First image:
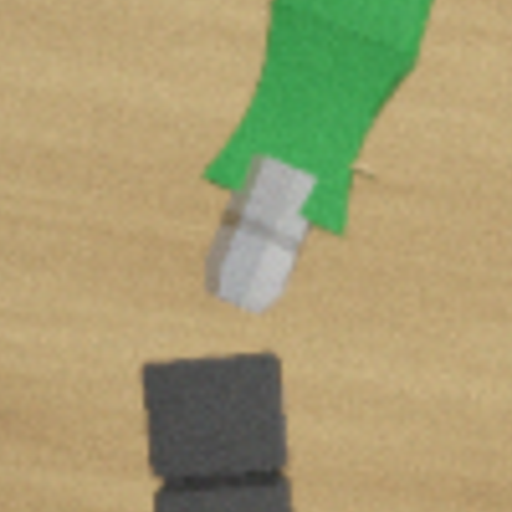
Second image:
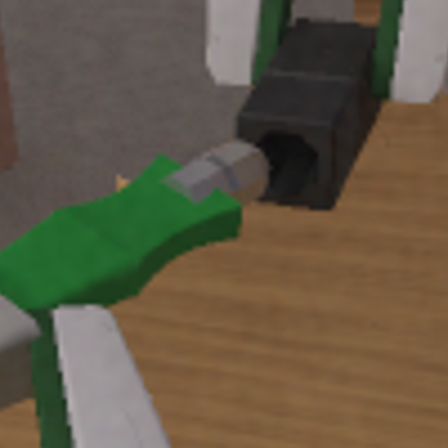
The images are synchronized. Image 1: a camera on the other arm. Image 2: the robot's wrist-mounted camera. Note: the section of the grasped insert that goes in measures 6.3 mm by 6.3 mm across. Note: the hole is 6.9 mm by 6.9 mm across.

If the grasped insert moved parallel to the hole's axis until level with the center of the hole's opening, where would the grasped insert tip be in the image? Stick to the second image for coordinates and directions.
[264, 146]

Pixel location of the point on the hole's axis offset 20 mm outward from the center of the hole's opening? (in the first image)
[188, 95]

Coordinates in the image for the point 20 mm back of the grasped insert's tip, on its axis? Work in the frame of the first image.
[334, 57]

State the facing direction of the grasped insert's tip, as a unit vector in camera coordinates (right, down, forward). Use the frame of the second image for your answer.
[0.76, -0.46, 0.46]

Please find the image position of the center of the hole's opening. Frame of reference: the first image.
[212, 357]

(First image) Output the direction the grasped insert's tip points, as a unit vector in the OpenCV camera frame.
[-0.38, 0.91, 0.12]

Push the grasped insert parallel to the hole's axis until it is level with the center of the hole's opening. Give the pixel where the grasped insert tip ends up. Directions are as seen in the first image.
[238, 354]

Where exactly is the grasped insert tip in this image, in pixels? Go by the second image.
[253, 164]

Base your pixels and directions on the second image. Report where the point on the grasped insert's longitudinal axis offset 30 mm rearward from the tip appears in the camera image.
[31, 288]

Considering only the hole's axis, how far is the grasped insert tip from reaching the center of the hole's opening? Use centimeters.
0.39 cm

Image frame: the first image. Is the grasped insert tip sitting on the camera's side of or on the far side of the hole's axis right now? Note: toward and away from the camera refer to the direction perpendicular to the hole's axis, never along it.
Camera's side

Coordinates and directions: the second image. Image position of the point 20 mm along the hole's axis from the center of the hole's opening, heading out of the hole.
[228, 266]

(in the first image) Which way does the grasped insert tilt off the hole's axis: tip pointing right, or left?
Left

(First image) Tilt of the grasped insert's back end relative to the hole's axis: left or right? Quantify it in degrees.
Right, 27.4 degrees

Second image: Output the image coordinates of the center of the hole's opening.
[284, 164]

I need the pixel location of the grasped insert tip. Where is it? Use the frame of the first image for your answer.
[234, 304]
